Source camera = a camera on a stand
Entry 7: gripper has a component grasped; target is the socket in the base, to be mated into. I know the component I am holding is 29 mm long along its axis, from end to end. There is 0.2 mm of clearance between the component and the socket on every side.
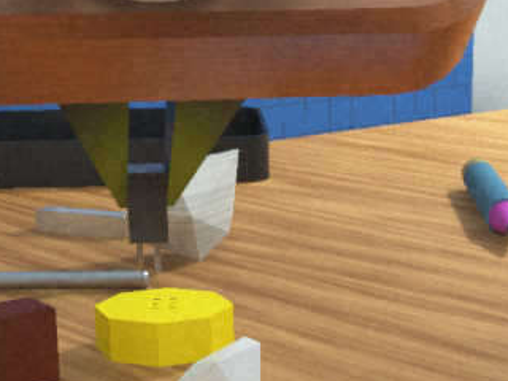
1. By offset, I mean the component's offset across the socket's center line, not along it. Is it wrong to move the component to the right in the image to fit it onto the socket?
No
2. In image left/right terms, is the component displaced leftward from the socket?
Yes
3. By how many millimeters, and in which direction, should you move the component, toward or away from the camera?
16.8 mm away from the camera
